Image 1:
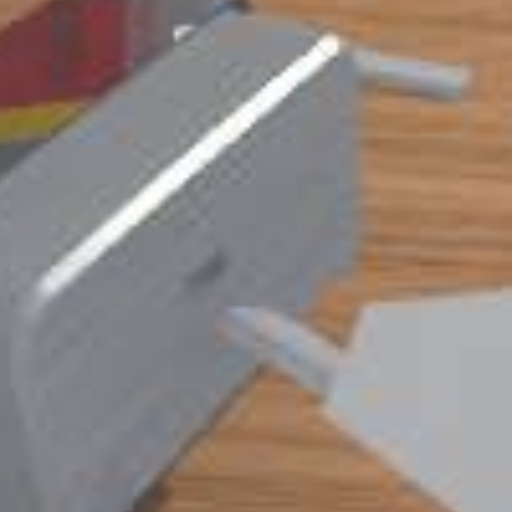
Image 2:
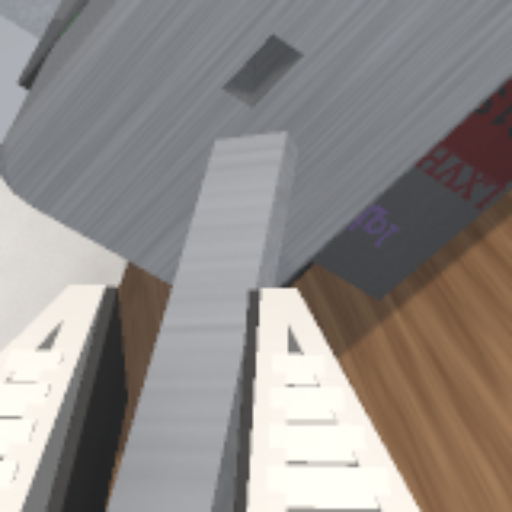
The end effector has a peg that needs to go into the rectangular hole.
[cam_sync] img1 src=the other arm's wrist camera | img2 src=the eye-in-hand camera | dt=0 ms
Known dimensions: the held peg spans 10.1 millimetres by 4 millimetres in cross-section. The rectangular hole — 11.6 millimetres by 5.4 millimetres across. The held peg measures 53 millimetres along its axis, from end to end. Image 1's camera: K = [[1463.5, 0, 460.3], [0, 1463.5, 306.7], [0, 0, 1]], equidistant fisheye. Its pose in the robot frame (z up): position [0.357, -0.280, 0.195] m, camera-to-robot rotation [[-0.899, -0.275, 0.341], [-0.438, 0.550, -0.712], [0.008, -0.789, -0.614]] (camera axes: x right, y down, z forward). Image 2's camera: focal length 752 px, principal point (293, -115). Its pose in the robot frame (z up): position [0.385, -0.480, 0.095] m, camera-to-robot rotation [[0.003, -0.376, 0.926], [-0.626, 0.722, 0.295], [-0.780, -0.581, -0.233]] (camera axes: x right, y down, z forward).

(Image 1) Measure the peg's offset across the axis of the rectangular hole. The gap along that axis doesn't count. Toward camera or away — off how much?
1.0 mm toward the camera.
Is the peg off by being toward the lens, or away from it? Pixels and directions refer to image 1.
Toward the lens, 1.0 mm.
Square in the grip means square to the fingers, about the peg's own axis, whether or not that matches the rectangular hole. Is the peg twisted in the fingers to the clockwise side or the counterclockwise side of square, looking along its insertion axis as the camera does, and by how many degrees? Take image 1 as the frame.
the counterclockwise side, 22.1 degrees
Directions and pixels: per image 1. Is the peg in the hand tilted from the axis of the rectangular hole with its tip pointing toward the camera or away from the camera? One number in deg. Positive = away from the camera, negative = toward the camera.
10.5
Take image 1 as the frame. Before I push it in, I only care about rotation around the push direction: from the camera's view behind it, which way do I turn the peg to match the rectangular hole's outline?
Counterclockwise
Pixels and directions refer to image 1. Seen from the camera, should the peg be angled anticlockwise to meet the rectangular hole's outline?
Yes
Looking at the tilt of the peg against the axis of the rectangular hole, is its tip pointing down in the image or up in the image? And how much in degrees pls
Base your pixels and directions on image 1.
10.1 degrees up
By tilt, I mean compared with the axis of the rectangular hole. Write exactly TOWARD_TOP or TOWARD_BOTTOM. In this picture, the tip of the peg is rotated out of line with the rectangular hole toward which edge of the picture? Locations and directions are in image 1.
TOWARD_TOP
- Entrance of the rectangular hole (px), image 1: (206, 277)
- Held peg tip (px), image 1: (245, 320)
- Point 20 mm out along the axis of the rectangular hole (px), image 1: (315, 312)
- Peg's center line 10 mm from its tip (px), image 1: (290, 347)
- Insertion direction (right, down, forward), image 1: [-0.90, -0.27, 0.34]
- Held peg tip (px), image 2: (256, 145)
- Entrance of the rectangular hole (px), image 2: (262, 71)
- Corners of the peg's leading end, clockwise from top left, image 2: (215, 139), (287, 131), (298, 151), (227, 159)
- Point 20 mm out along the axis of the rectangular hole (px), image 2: (255, 177)
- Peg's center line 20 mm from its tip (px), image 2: (219, 300)
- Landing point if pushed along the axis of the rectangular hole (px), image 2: (259, 98)
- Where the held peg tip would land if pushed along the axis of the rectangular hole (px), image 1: (194, 303)
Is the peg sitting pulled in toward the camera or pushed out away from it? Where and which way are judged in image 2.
Pushed out away from the camera, 4.5 mm.
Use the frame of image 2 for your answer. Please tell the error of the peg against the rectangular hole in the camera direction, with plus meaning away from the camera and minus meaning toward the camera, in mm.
+4.5 mm
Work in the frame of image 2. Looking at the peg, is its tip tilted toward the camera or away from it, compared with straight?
toward
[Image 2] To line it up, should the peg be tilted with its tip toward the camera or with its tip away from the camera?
Tilt it 12.2° with its tip away from the camera.
